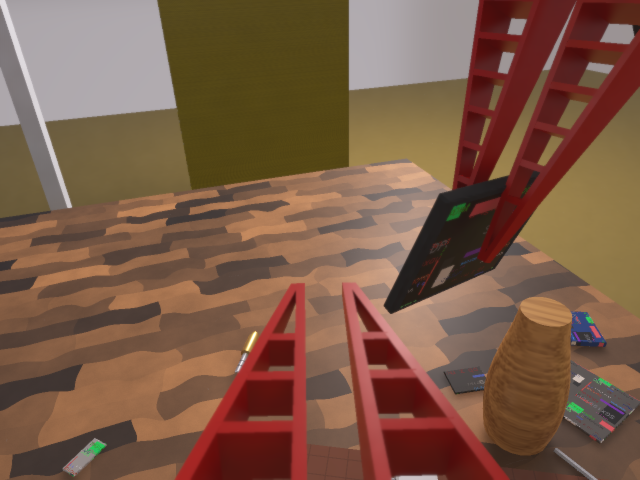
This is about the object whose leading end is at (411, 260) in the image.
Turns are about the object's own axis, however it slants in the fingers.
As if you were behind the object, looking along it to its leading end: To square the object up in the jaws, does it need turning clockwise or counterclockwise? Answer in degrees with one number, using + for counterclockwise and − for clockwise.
-19
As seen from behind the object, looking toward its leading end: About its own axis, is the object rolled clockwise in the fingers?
No
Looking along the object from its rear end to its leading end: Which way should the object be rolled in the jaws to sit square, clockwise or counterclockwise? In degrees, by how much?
Clockwise, 19°
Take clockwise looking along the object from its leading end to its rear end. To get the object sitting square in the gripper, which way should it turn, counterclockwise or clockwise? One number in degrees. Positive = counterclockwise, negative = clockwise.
19
